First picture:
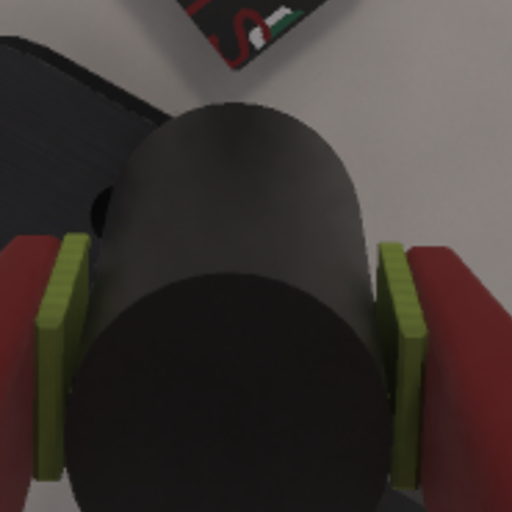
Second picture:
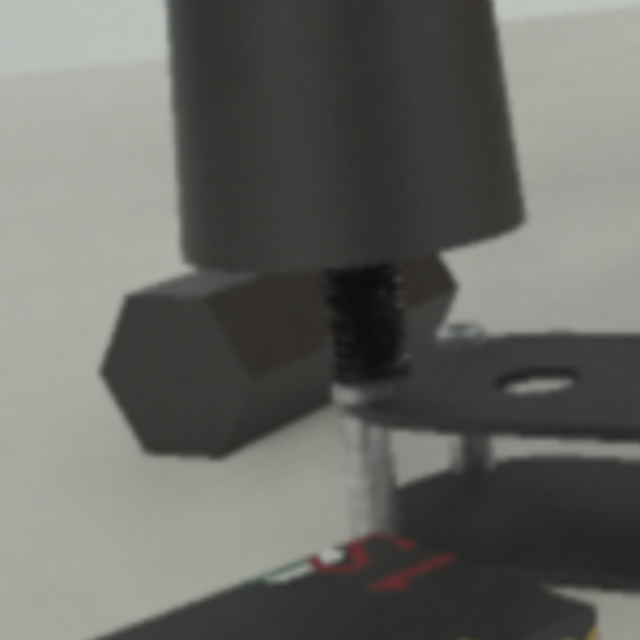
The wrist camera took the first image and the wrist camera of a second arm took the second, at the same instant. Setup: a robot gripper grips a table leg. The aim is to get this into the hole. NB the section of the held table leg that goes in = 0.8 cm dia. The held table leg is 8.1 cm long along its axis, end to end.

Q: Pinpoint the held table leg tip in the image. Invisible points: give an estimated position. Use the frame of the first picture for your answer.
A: x=234, y=206
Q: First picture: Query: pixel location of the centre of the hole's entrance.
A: x=121, y=216
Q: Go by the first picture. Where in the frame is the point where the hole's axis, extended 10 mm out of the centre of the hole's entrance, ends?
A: x=114, y=232
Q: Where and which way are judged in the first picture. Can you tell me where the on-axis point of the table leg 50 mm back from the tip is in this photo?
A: x=231, y=314
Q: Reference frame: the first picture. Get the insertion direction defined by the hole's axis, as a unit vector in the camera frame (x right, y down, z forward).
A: [0.00, 0.02, 1.00]
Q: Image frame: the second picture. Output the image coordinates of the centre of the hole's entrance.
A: x=537, y=378
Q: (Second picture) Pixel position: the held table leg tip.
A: x=372, y=378
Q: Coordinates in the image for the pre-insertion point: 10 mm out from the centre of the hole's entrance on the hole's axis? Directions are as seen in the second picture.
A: x=528, y=280
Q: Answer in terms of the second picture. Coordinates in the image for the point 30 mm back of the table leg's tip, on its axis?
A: x=339, y=73
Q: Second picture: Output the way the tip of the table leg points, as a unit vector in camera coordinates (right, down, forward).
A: [0.08, 0.99, 0.12]
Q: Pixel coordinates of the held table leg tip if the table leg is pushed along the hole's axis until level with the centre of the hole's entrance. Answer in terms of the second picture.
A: x=374, y=401
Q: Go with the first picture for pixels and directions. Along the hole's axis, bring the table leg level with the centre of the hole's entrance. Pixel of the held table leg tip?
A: x=235, y=202
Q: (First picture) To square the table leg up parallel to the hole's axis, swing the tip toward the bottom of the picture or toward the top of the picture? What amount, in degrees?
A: down, 1°
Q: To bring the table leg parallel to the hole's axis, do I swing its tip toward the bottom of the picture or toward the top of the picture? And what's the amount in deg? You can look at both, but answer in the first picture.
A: down, 1°
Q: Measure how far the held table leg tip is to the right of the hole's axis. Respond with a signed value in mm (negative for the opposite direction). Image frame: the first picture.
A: 16.0
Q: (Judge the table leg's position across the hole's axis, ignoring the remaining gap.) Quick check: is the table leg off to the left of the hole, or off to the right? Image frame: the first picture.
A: It's off to the right.
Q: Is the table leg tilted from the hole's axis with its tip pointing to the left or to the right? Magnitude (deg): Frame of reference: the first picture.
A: 0°
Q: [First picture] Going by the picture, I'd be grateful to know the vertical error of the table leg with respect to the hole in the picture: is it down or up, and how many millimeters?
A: Up, 1.9 mm
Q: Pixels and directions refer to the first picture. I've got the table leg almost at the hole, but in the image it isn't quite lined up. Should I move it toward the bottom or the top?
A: bottom
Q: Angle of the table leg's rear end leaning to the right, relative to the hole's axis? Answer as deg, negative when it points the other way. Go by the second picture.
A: 0
